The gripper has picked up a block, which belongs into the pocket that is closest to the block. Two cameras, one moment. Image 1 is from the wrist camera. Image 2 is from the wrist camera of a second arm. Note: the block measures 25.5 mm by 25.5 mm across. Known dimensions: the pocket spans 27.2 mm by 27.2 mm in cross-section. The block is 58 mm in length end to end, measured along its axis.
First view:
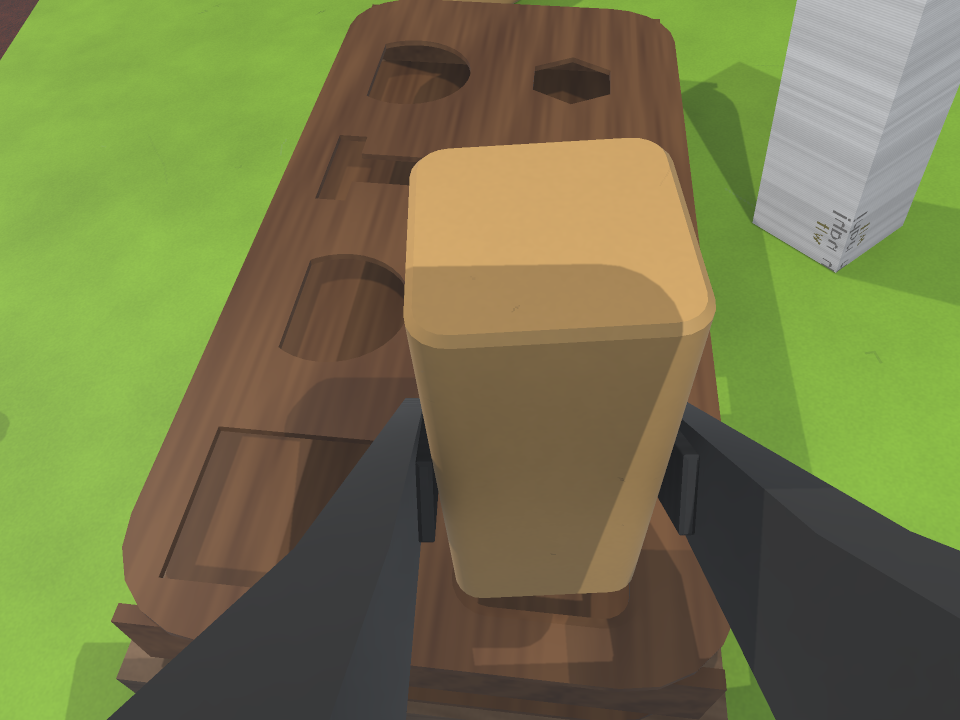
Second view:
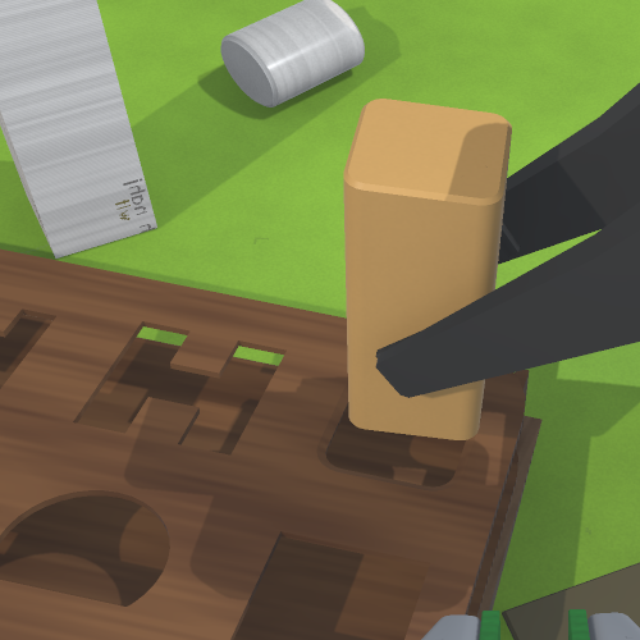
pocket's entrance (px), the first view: x=548, y=531
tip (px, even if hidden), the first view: x=539, y=513
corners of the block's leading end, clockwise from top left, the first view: x=459, y=448, x=607, y=441, x=631, y=587, x=461, y=595
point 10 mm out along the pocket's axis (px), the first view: x=553, y=503
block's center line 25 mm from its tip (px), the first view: x=542, y=424
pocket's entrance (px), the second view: x=402, y=429
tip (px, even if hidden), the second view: x=419, y=390
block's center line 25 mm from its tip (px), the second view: x=424, y=296
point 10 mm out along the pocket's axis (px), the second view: x=402, y=395
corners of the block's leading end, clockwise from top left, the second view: x=369, y=342, x=484, y=356, x=473, y=441, x=350, y=427
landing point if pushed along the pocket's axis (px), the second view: x=418, y=441
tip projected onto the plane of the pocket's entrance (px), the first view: x=533, y=553
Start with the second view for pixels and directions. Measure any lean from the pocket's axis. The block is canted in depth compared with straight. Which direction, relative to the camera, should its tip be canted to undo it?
Toward the camera
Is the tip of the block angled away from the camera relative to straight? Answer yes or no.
yes
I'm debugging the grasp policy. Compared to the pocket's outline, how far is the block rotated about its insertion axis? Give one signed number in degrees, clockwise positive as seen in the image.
-7.8°
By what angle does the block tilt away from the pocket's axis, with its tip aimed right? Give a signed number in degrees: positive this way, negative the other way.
-0.9
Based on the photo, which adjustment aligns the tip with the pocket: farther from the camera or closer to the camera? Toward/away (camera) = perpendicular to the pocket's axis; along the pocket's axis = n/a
farther
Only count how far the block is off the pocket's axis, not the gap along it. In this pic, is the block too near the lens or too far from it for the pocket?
Too near
